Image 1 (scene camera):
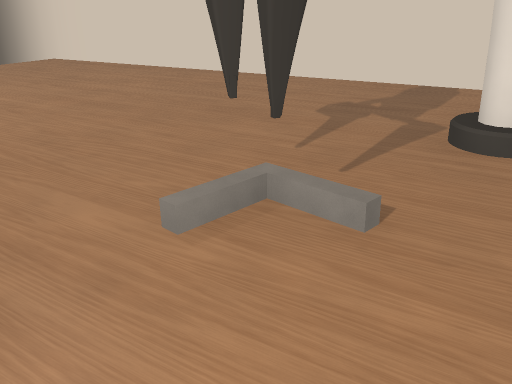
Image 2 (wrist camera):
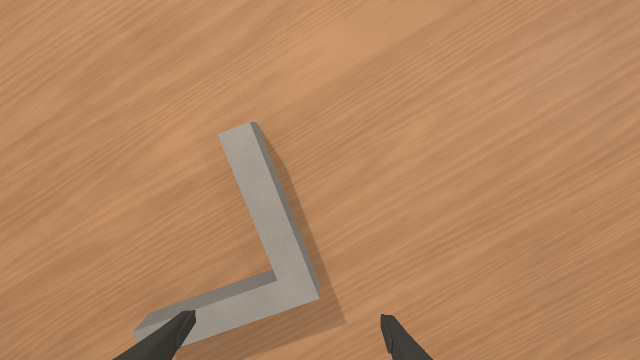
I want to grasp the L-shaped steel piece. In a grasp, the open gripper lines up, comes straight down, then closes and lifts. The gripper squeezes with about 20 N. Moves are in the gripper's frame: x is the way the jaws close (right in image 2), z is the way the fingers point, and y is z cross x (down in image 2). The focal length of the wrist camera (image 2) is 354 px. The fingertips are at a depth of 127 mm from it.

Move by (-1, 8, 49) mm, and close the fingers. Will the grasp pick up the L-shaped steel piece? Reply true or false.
true
